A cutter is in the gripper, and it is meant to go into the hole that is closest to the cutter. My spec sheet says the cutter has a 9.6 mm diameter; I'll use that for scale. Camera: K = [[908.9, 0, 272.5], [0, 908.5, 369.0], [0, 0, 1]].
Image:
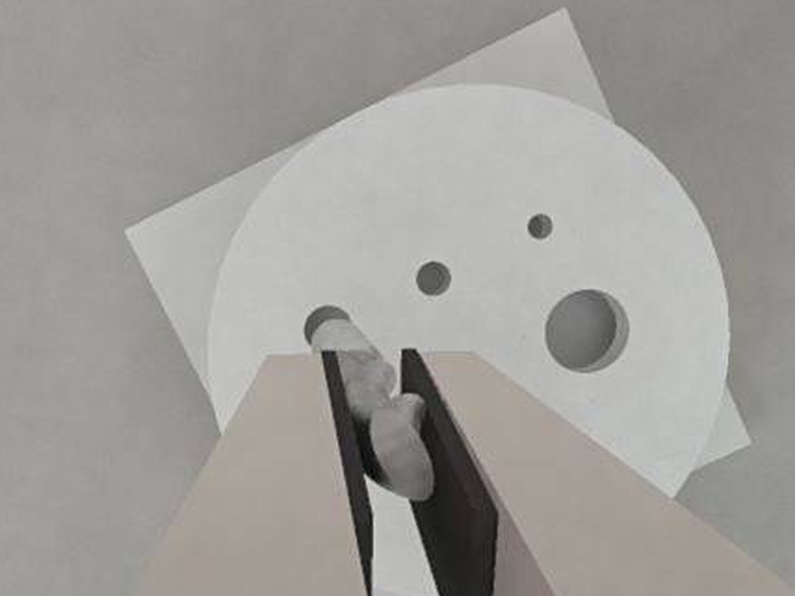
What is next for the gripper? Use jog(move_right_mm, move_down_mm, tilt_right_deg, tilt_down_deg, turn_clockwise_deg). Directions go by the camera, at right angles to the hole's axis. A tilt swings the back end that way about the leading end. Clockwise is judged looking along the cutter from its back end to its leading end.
jog(0.0, 0.0, 0, 0, 0)
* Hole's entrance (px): (328, 330)
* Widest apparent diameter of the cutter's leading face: 42 px
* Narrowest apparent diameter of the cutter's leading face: 41 px
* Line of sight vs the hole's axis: 7°
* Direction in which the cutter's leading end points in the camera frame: [0.00, -0.15, 0.99]
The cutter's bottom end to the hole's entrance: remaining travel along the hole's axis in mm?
Hard to tell when looking along the axis: about 14 to 34 mm. A side view would settle it.
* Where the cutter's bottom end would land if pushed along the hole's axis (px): (328, 330)
